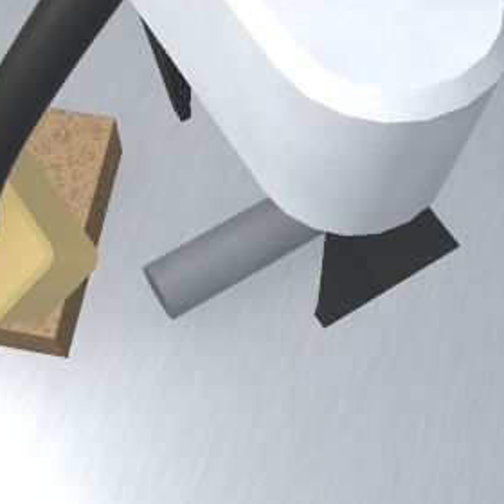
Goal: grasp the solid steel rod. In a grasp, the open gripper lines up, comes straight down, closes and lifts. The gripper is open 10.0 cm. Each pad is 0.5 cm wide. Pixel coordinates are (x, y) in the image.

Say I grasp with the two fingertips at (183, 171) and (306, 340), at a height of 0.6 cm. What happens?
It's held firmly, and lifts cleanly.
